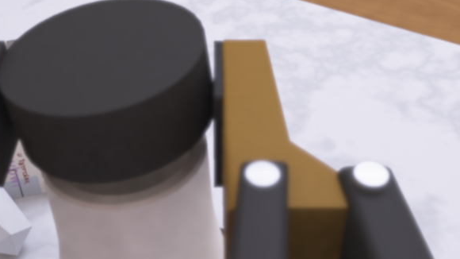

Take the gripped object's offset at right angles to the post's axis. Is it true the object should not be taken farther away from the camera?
Yes
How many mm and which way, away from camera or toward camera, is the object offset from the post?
1.6 mm away from the camera.
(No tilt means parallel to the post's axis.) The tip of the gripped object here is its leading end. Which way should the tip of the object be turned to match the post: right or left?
Left
